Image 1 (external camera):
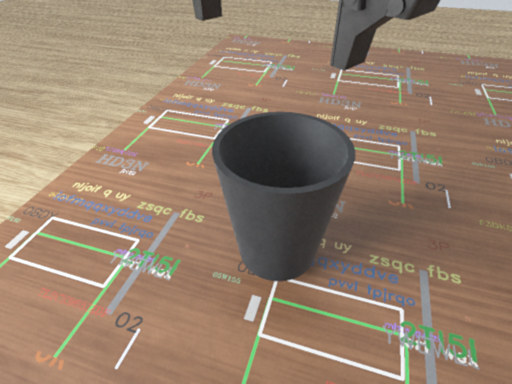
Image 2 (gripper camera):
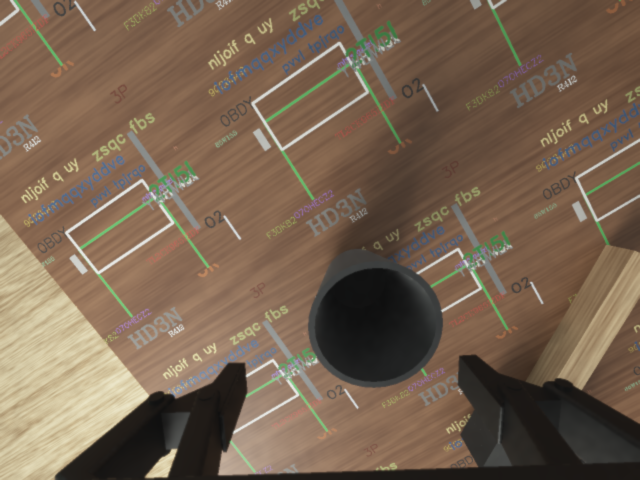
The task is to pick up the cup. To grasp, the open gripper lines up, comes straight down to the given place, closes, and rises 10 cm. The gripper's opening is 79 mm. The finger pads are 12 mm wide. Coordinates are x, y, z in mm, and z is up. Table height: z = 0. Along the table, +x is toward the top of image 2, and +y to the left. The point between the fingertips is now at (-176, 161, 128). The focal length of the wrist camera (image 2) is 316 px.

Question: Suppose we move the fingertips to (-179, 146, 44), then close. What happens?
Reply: It's held firmly, and lifts cleanly.
